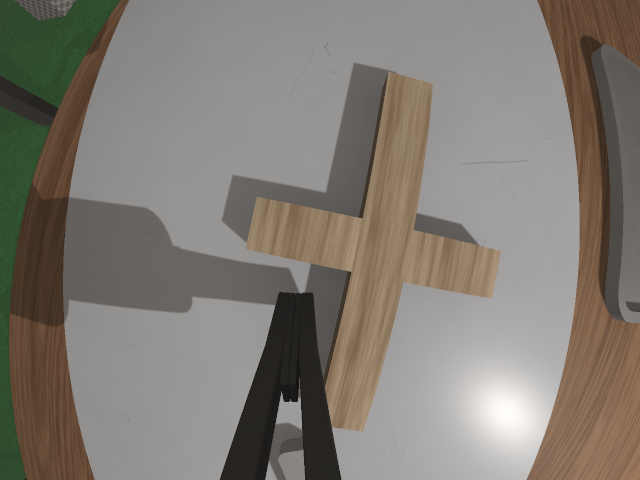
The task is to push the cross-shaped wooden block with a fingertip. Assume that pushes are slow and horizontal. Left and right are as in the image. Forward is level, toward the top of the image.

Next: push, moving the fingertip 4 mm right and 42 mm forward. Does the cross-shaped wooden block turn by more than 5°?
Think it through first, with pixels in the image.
The push goes from (296, 303) to (306, 204).
In the image, it goes mostly up.
The center of mass is at (379, 250).
The push's line passes left of the center of mass.
Pushing up, left of the center of mass, turns it clockwise.
Answer: Yes

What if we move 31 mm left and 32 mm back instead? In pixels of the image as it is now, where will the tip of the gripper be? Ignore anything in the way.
(229, 371)

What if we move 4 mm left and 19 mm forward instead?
(286, 258)
